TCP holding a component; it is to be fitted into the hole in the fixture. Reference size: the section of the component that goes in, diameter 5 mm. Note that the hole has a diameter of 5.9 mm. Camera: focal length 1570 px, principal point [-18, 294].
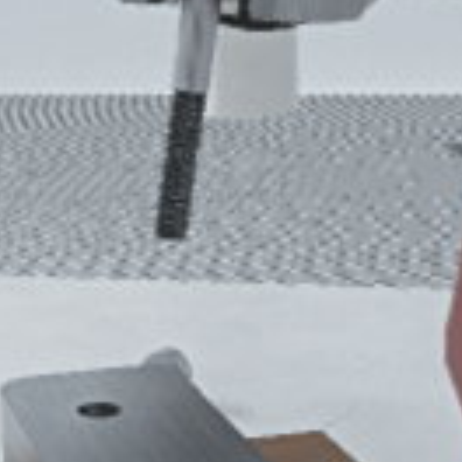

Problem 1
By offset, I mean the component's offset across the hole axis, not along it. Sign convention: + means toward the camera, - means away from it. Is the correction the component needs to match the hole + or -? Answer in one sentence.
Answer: The correction is +.
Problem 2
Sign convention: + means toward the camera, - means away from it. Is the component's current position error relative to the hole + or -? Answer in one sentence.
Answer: The error is -.
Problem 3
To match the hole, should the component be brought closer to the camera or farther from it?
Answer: Closer
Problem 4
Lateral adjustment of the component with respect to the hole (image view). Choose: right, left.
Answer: Left
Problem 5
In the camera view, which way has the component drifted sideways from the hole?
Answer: To the right
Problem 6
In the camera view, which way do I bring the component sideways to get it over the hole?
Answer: To the left
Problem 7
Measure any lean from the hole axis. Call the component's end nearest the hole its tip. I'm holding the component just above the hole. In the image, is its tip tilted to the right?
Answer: No
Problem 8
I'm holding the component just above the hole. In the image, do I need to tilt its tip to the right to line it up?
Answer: Yes
